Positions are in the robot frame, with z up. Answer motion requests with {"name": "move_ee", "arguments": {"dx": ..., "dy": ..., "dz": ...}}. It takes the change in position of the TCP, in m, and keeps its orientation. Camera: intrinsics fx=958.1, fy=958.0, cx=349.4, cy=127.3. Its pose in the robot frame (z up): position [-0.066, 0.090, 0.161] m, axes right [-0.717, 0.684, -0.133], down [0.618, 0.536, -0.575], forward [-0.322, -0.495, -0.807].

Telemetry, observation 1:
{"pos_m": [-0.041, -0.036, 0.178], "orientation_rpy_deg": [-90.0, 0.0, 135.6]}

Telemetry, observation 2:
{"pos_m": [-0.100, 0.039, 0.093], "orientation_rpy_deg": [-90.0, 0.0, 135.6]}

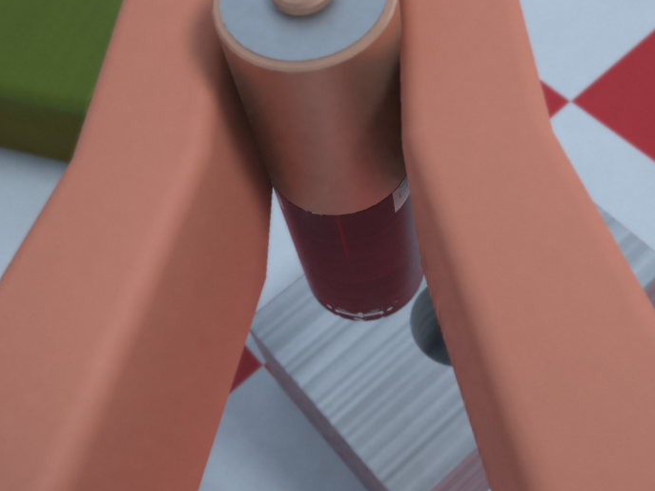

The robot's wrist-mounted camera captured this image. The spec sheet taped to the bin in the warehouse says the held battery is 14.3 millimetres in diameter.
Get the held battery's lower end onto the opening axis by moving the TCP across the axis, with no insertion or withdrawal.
{"name": "move_ee", "arguments": {"dx": -0.012, "dy": 0.002, "dz": 0.000}}

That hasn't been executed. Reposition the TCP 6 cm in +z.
{"name": "move_ee", "arguments": {"dx": 0.000, "dy": 0.000, "dz": 0.060}}

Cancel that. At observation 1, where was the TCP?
[-0.041, -0.036, 0.178]
